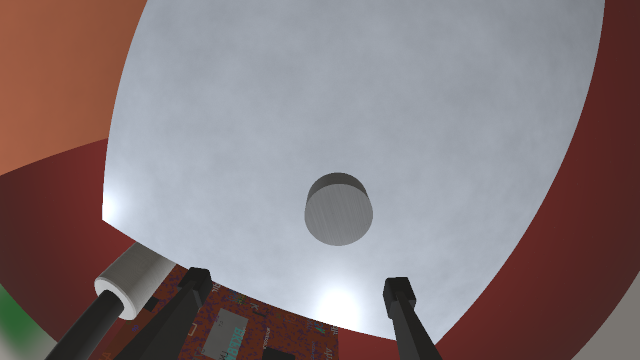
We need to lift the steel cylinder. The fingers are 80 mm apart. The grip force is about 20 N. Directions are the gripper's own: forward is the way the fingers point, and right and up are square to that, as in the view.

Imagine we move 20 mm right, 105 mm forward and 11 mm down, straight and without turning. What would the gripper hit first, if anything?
Nothing
